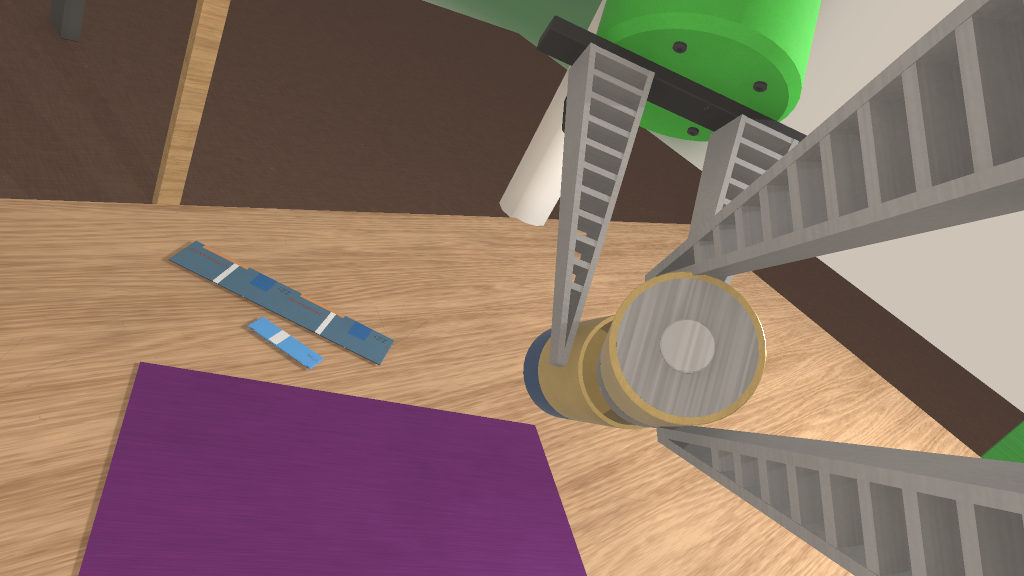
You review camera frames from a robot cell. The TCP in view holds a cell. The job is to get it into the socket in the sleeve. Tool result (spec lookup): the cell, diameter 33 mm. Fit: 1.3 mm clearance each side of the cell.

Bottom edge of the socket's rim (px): (634, 425)
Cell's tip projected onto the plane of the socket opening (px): (624, 372)
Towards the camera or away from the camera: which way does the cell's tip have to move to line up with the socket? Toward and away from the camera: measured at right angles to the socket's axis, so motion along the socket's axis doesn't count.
Away
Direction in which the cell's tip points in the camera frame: [0.08, 0.21, 0.97]
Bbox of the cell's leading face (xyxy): [596, 318, 706, 427]
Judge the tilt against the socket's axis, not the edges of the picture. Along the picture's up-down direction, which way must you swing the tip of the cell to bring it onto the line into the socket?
Upward
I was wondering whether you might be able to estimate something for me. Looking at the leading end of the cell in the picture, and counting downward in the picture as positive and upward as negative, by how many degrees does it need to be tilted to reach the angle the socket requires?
-5°
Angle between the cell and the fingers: 22°
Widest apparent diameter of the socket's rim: 108 px
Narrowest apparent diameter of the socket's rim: 97 px
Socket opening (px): (632, 370)
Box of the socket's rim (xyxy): [582, 317, 679, 424]
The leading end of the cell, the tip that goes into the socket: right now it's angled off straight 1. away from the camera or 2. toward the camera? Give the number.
1
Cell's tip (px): (651, 372)
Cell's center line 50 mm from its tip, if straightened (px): (756, 371)
